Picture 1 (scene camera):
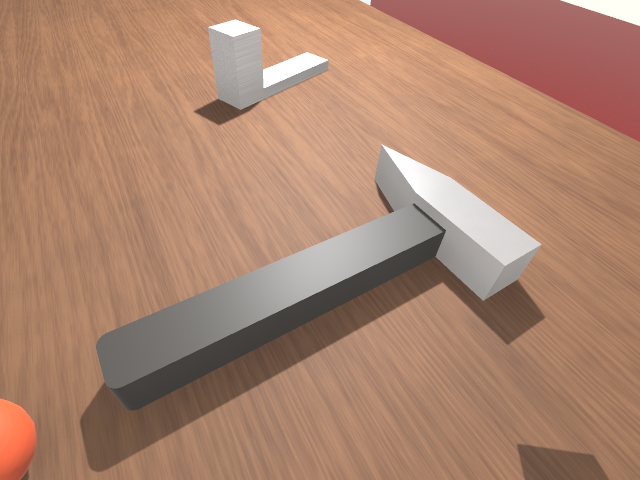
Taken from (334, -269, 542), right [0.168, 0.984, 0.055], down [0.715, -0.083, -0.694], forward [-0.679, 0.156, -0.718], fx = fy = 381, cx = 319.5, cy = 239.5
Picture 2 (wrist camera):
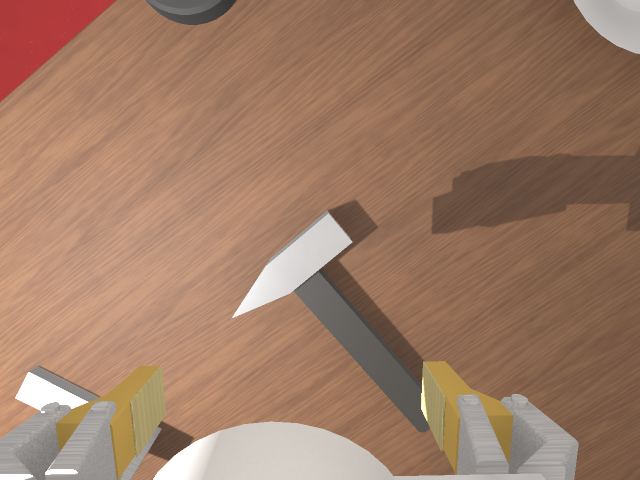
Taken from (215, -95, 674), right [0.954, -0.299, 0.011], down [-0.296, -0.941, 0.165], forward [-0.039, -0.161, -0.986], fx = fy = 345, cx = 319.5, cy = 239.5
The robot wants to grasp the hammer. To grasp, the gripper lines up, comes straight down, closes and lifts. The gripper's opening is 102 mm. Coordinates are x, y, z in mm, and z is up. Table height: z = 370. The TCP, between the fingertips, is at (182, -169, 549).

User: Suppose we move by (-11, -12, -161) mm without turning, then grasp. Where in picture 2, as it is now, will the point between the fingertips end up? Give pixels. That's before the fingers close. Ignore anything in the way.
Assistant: (297, 293)

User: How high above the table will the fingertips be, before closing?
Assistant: 18 mm

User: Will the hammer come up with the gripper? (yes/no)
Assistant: no

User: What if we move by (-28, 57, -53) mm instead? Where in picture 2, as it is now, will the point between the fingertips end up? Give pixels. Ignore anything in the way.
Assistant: (216, 249)

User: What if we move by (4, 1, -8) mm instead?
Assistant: (304, 372)

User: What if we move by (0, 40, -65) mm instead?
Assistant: (278, 257)

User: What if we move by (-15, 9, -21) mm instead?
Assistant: (259, 351)
